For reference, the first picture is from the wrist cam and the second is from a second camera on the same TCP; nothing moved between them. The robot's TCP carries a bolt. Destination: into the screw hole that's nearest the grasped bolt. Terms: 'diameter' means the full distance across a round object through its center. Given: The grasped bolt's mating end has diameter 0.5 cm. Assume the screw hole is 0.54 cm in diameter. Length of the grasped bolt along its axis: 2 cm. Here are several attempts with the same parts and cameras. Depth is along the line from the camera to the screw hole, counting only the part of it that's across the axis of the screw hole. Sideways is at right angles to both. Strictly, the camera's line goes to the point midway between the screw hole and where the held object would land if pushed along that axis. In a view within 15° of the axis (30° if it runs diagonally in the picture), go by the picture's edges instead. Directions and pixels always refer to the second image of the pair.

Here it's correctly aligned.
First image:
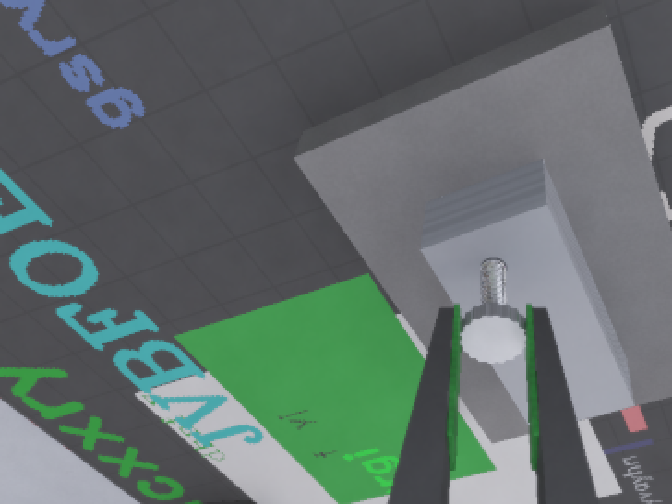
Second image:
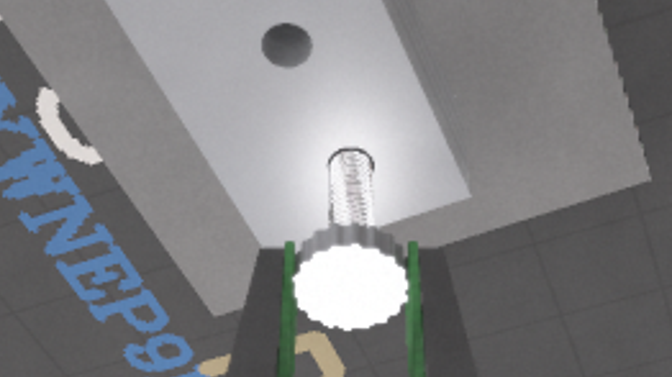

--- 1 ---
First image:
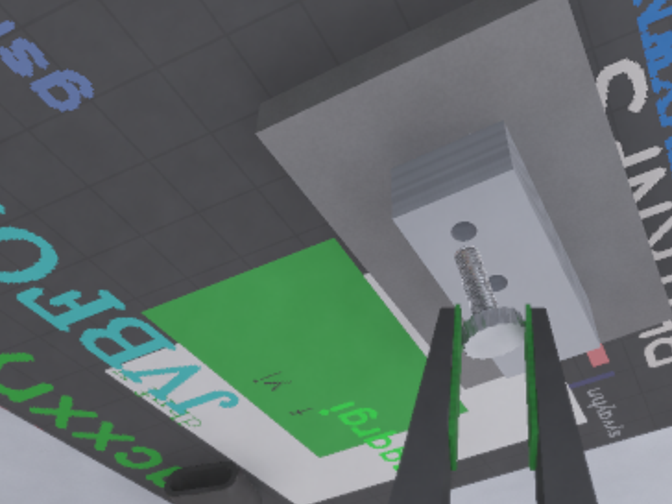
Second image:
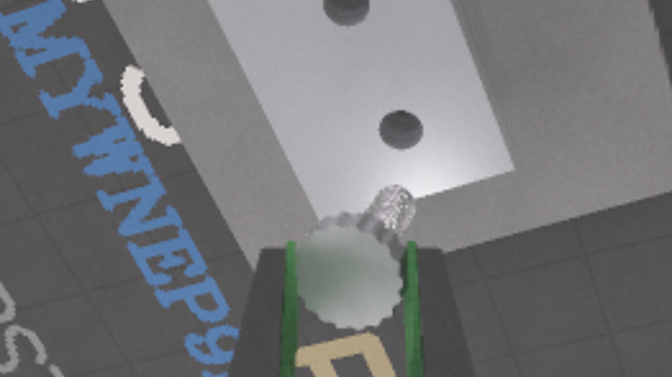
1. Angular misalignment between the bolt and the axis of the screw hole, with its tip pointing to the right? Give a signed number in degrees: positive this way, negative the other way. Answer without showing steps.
11
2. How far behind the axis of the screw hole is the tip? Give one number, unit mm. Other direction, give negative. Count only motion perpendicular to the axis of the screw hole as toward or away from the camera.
3.7

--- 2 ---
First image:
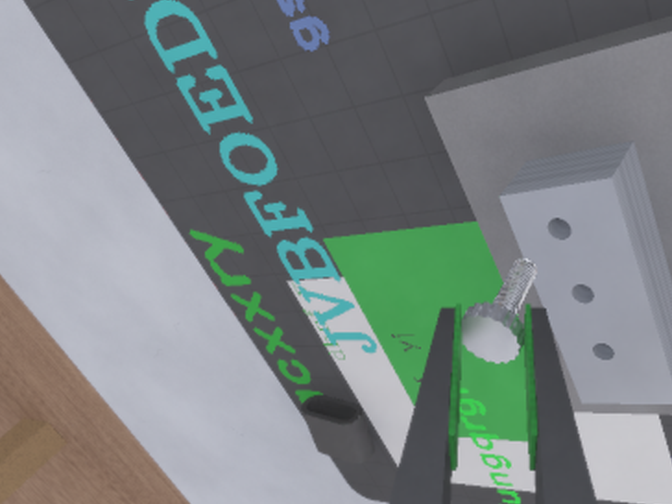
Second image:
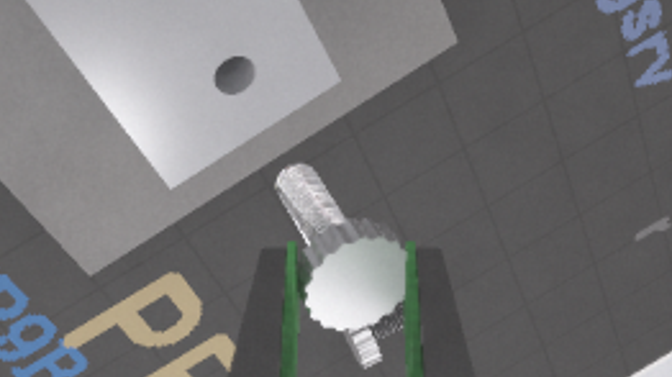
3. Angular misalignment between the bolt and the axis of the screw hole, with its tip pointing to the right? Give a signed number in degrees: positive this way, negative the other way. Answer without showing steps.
0
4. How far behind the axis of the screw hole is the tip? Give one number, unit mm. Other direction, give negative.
2.7

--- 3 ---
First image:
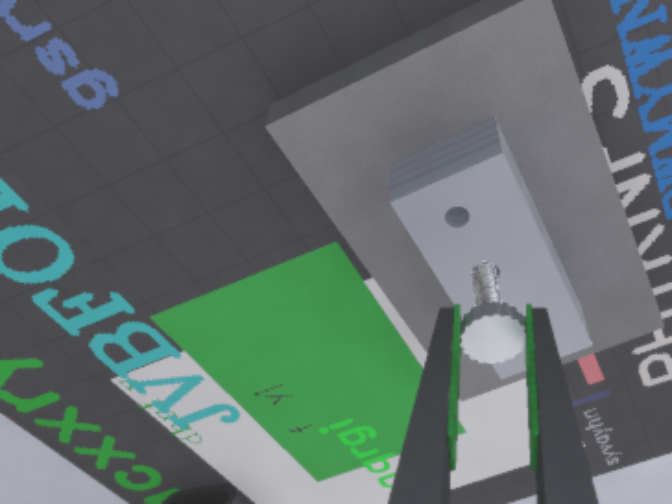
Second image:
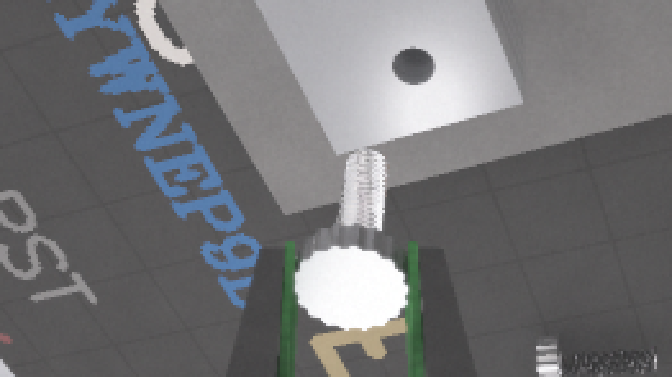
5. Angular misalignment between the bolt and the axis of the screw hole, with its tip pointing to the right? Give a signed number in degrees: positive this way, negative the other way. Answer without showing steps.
0
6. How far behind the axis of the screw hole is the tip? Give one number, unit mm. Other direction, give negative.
0.5

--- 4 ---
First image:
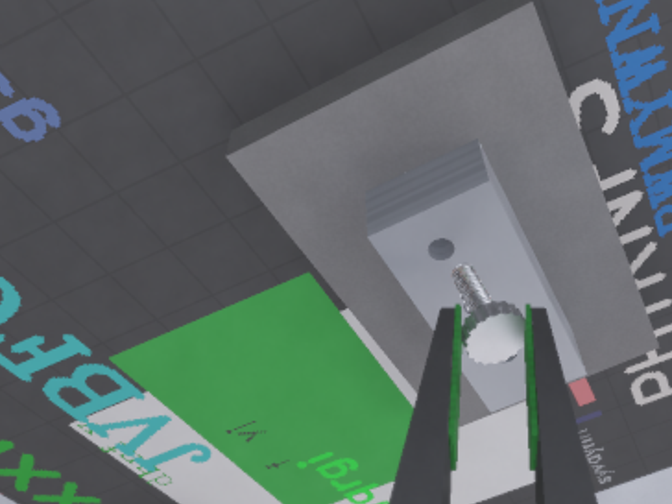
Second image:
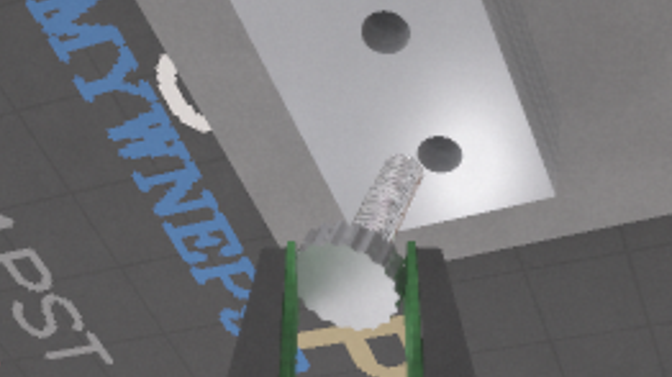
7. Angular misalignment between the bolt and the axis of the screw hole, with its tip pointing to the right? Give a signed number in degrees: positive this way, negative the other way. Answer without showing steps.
11
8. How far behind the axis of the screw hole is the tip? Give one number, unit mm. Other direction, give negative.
-1.4
